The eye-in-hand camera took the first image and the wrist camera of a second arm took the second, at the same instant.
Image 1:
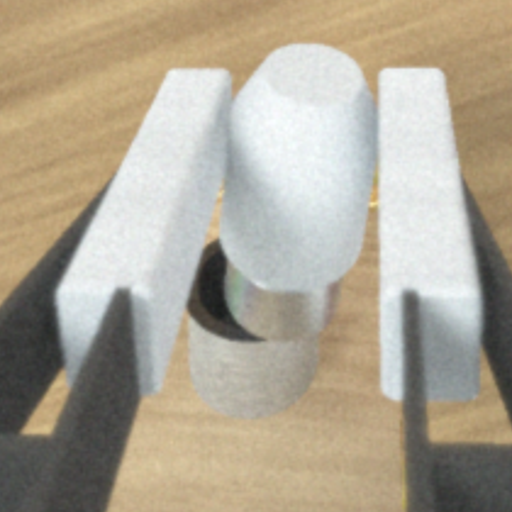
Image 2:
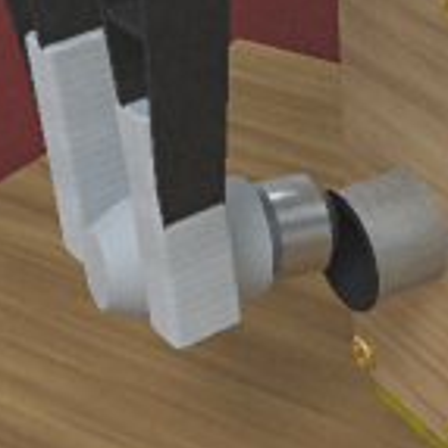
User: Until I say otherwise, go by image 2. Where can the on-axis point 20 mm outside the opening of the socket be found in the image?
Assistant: [240, 289]
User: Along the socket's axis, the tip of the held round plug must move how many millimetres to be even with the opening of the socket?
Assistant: 0.9 mm
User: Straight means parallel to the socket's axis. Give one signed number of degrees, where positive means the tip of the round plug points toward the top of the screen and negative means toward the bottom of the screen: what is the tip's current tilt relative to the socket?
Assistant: -6.7
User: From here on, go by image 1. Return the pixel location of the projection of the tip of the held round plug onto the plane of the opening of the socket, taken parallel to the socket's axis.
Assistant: [281, 305]
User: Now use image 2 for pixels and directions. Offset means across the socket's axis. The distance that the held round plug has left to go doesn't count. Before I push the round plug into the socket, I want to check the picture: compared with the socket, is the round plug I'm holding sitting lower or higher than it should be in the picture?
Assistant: higher
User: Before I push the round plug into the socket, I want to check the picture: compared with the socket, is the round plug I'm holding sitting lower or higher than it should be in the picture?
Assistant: higher
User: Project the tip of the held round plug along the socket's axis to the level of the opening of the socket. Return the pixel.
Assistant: [327, 217]
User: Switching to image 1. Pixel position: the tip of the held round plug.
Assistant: [281, 301]
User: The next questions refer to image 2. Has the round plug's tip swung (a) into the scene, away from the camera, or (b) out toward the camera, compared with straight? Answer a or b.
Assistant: b
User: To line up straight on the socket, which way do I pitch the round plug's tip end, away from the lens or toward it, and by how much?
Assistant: Away from the lens, 2.2°
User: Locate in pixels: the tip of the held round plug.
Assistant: [323, 219]
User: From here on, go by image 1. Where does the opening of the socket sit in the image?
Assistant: [254, 280]
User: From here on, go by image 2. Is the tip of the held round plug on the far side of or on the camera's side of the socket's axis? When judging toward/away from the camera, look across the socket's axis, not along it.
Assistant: far side
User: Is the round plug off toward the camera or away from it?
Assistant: away
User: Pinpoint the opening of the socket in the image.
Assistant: [343, 251]
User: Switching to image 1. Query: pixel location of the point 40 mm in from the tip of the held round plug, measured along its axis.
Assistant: [312, 77]
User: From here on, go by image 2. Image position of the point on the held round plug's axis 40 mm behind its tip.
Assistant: [99, 268]
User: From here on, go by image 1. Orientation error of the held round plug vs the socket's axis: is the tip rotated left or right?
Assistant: left
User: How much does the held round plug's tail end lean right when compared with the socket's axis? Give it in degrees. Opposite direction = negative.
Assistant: 5.1
